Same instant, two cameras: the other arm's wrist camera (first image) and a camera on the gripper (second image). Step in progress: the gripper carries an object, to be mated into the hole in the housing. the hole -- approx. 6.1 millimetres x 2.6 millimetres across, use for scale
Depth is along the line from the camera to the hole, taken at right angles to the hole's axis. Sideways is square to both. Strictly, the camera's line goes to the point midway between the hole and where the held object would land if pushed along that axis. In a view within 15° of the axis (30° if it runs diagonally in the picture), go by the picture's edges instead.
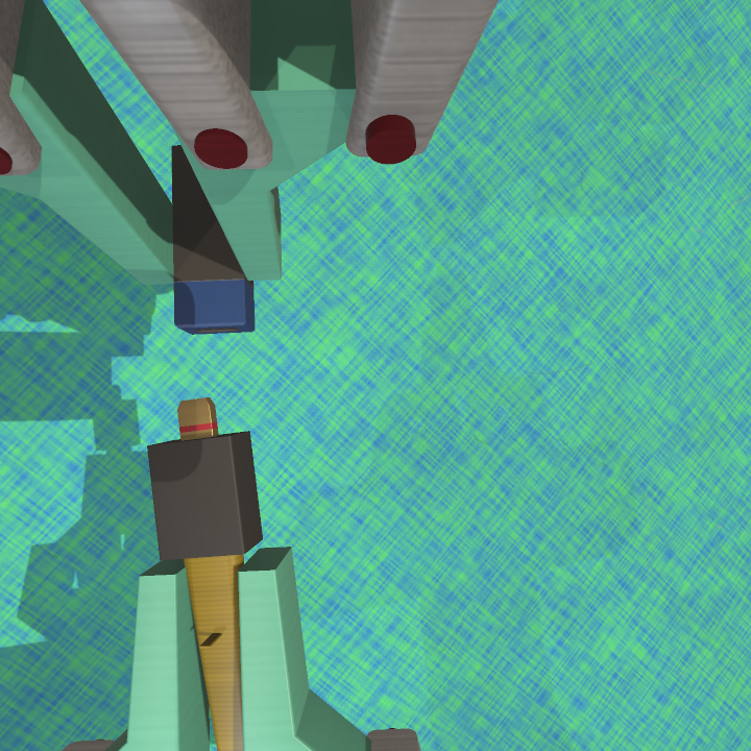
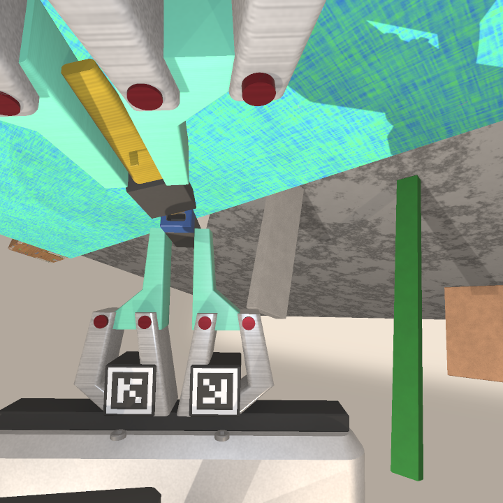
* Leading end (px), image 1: (195, 399)
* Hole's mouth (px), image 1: (216, 330)
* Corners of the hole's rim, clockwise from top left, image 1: (194, 329), (234, 327), (238, 330), (199, 332)
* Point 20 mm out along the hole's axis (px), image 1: (220, 459)
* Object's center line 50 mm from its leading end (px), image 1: (234, 737)
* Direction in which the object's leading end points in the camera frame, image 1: [-0.13, -0.99, 0.04]
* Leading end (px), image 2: (177, 211)
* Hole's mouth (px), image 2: (176, 216)
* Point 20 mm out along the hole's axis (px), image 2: (161, 192)
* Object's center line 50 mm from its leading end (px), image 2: (91, 86)
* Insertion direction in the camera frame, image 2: [-0.02, 0.25, 0.97]
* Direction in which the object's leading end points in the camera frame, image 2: [0.06, 0.29, 0.95]
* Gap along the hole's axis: 10.7 mm
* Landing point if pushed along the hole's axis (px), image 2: (184, 222)
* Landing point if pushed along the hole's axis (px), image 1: (193, 328)
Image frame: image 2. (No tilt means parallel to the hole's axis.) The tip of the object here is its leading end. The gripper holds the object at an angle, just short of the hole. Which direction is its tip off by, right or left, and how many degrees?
Right, 3 degrees
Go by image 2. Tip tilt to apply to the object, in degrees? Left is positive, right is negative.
+3°
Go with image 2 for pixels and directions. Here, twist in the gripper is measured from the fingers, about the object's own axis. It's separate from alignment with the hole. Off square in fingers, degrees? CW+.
-9°
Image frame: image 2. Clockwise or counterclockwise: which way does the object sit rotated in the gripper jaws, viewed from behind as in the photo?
Counterclockwise
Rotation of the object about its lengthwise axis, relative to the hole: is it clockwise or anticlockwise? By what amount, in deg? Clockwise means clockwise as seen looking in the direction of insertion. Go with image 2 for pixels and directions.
Anticlockwise, 13°
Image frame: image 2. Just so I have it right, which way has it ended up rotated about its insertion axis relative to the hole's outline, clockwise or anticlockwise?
Anticlockwise
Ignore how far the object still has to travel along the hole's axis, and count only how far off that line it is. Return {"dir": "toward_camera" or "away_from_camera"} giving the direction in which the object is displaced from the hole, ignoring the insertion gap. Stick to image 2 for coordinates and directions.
{"dir": "toward_camera"}
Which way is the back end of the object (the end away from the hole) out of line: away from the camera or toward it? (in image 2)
Away from the camera
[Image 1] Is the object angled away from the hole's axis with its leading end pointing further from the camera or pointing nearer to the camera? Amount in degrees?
Nearer, 1°
